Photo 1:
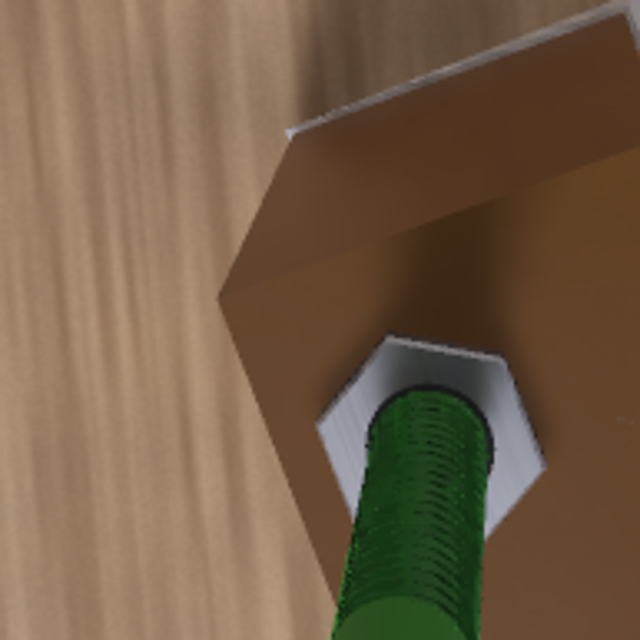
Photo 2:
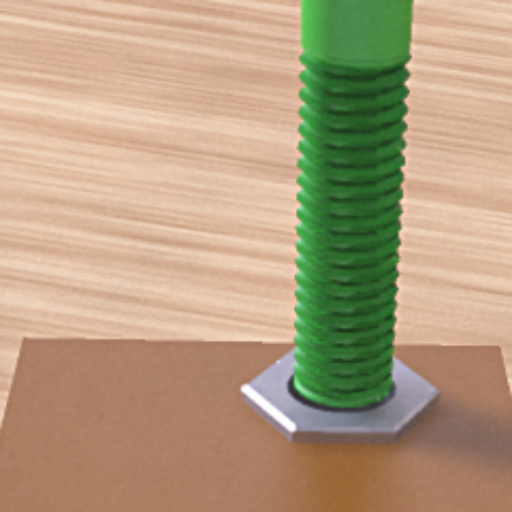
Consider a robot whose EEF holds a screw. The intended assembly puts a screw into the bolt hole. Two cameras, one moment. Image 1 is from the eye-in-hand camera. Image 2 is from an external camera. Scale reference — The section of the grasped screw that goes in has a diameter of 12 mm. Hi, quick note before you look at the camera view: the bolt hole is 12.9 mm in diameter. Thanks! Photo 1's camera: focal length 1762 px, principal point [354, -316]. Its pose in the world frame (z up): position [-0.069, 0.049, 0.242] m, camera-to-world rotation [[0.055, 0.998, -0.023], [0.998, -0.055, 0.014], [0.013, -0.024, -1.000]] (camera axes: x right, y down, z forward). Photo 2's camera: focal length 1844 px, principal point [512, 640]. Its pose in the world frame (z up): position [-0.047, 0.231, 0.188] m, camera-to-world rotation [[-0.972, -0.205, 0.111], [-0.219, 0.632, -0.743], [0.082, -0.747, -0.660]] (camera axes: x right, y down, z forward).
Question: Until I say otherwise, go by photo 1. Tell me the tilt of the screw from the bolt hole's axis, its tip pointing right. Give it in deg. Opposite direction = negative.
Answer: 0
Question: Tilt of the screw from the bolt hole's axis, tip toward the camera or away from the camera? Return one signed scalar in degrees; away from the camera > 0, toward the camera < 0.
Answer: 1
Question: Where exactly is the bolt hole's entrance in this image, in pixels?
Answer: [430, 447]
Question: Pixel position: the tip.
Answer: [429, 447]
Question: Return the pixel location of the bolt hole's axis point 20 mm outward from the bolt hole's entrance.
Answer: [419, 549]
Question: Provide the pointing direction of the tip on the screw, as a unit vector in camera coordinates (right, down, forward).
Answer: [0.10, 0.00, 1.00]
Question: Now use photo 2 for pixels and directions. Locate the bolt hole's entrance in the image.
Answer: [341, 387]
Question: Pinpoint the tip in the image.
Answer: [342, 385]
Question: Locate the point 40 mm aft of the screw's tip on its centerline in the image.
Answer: [355, 46]
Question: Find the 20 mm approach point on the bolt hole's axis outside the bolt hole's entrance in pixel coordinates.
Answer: [344, 227]
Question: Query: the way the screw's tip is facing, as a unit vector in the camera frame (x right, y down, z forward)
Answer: [-0.09, 0.82, 0.57]
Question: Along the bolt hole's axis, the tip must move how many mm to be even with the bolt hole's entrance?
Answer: 0.2 mm
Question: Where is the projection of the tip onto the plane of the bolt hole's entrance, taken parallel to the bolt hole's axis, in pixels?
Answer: [342, 387]
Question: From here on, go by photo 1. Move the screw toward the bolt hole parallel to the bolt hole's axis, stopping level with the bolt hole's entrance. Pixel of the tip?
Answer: [429, 446]
